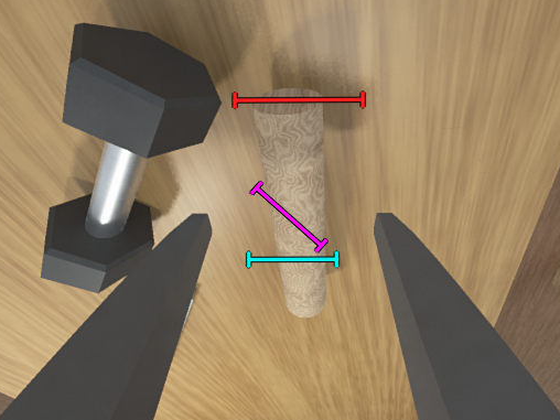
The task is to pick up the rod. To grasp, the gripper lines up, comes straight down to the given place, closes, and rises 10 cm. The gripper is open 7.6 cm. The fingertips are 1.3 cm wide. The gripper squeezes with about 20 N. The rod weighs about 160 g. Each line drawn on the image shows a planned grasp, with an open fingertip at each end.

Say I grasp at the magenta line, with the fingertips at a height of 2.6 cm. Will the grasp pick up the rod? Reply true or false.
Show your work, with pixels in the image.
Open fingertips: (256, 187) and (321, 245)
Way in: a finger hits the rod at (316, 259).
Answer: false
